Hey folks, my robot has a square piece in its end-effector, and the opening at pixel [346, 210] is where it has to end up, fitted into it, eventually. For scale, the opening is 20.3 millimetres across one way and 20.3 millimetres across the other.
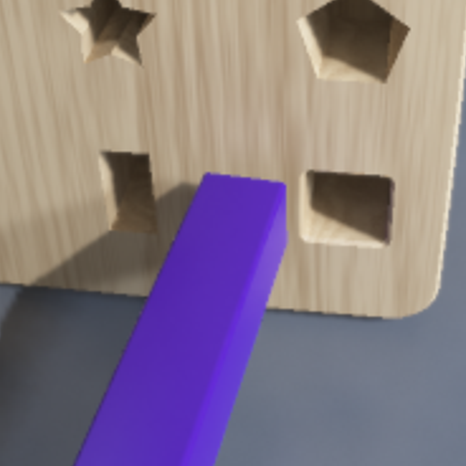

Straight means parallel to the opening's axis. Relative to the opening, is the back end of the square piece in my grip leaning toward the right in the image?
No
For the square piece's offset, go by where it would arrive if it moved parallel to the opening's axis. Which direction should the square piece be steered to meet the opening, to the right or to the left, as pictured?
It should be steered to the right.
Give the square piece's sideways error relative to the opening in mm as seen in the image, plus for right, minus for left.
-23.6 mm
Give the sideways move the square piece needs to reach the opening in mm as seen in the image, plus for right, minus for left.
+23.6 mm
